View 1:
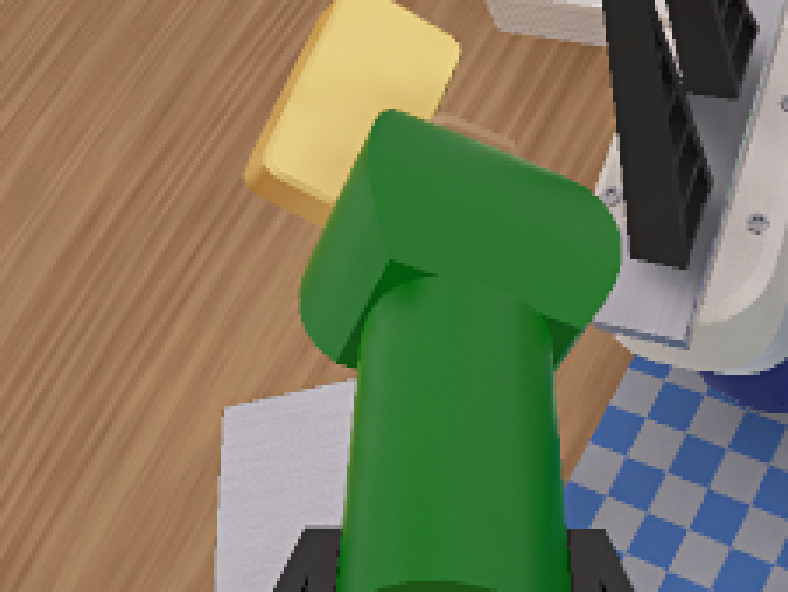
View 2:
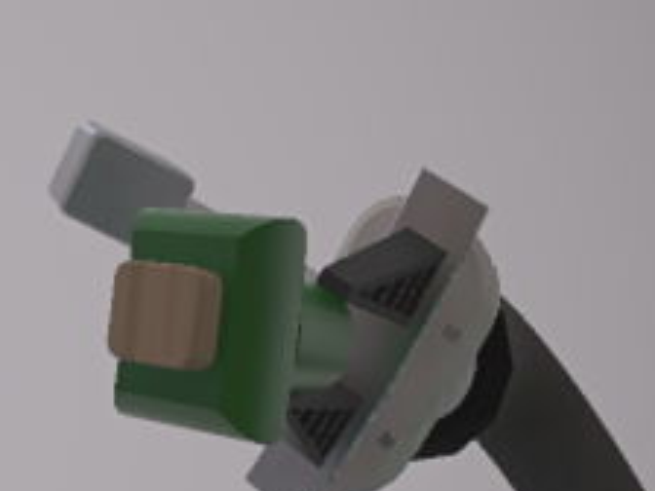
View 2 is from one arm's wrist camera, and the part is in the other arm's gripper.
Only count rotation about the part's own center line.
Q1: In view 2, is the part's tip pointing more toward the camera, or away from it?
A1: toward
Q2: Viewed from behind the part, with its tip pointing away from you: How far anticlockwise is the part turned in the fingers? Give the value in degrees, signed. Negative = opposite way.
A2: -25
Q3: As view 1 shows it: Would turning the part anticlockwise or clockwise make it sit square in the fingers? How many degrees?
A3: anticlockwise, 25°
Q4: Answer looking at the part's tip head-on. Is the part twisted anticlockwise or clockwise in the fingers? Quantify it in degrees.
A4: anticlockwise, 25°
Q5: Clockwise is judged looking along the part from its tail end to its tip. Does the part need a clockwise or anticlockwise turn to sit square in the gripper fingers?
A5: anticlockwise
